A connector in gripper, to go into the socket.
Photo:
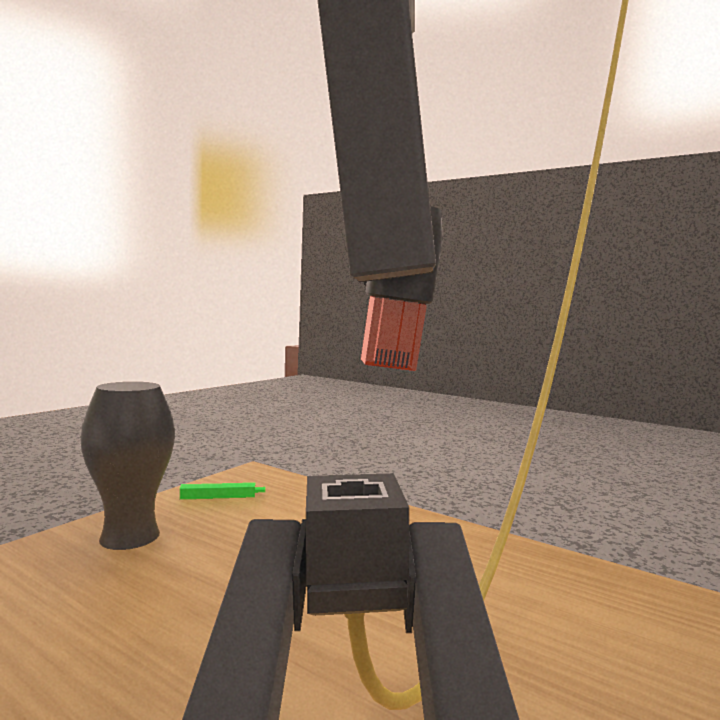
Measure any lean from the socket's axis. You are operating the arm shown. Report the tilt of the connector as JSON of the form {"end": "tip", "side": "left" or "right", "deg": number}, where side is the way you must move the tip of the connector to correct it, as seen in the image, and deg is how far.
{"end": "tip", "side": "right", "deg": 8}

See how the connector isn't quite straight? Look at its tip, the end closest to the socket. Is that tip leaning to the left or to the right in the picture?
Left

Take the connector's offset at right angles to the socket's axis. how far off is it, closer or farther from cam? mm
farther, 3.8 mm

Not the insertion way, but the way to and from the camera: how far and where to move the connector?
3.8 mm closer to the camera

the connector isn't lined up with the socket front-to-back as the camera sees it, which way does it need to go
forward, toward the camera

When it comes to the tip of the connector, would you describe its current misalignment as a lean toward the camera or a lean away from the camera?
Away

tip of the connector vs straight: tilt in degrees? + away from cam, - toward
+2°

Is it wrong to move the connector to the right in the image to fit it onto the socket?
Yes
